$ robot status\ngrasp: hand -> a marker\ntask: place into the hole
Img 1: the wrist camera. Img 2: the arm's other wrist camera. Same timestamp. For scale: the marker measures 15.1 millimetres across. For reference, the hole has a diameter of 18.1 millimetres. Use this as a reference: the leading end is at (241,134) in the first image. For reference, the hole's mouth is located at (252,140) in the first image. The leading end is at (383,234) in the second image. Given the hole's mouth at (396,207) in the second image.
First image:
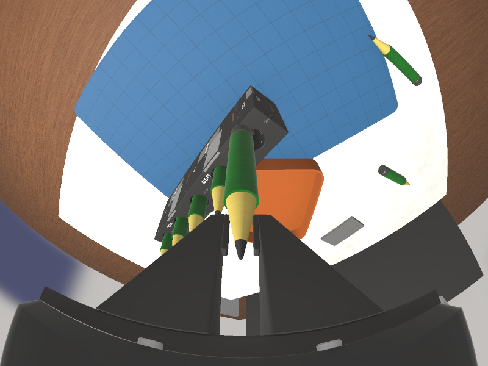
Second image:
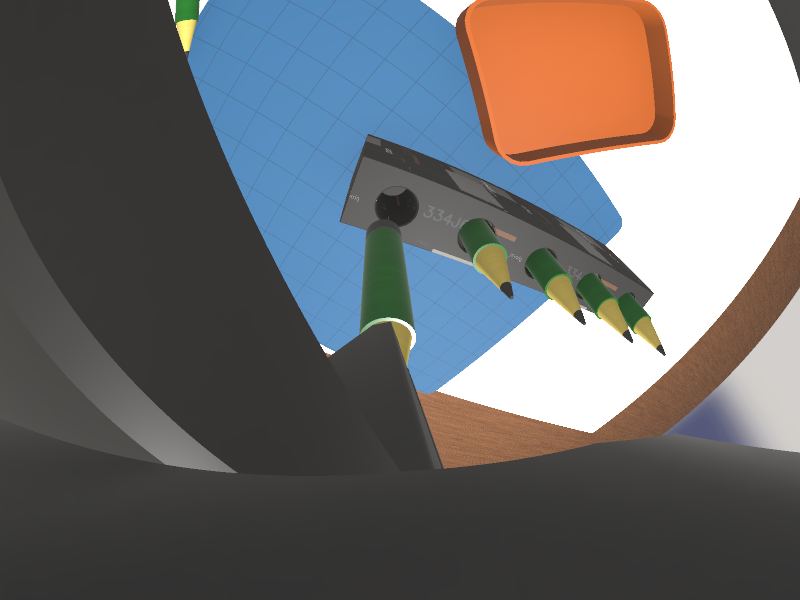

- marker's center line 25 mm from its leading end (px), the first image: (241,153)
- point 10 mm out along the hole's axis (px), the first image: (253,147)
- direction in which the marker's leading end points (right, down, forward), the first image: [0.01, -0.64, 0.77]
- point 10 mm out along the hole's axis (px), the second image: (398,215)
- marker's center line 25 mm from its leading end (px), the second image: (384,264)
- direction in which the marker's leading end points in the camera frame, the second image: [-0.04, -0.59, 0.81]
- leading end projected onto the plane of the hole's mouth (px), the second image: (383,228)
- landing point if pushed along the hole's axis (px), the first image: (241,130)
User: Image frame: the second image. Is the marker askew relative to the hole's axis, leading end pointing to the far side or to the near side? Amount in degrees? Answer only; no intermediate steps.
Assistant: 0 degrees
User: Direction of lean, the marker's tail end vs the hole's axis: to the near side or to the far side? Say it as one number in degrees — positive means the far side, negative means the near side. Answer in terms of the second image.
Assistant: 0
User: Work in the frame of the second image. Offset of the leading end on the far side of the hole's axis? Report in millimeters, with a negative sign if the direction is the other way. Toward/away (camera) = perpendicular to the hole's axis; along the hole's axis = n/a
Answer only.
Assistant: +10
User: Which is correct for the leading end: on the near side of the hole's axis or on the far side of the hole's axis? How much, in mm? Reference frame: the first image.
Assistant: 9 mm to the near side
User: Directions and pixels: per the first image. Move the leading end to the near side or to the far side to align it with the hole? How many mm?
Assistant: 9 mm to the far side
